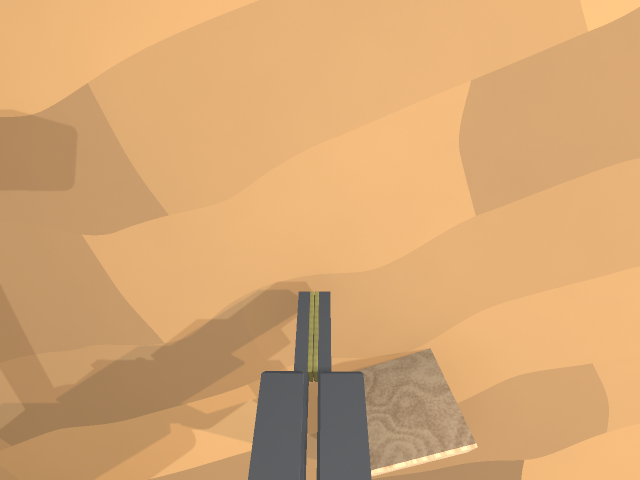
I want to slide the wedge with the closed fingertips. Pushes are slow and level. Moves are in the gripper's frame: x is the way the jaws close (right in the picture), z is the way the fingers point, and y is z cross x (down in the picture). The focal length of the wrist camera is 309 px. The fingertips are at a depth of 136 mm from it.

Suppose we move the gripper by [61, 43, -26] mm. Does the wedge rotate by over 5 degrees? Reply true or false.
true

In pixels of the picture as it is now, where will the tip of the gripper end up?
[441, 389]

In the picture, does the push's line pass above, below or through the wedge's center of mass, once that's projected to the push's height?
Above it
